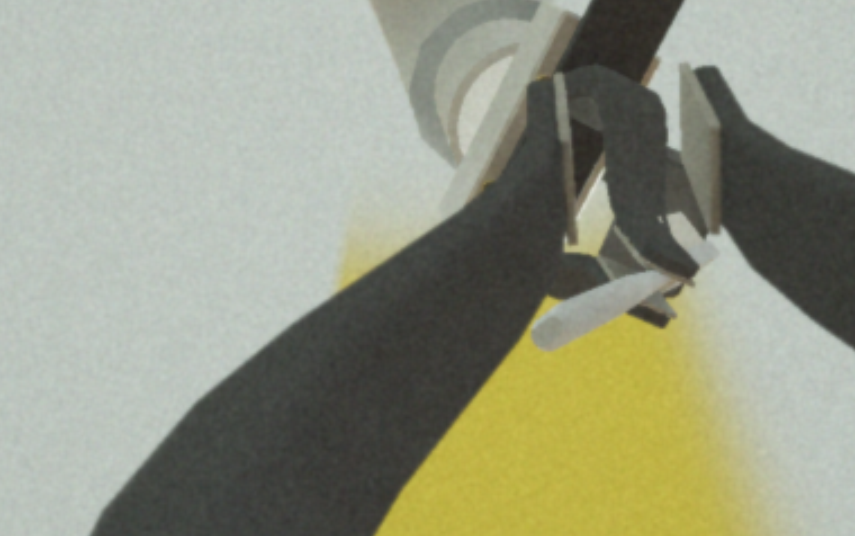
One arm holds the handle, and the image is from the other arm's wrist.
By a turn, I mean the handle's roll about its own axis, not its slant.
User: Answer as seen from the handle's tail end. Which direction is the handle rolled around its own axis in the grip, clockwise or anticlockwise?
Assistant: Anticlockwise
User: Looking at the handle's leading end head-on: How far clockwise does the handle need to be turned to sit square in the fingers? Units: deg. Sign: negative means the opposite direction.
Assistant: -22
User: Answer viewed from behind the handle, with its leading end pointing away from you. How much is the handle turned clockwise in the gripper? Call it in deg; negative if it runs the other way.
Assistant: -22
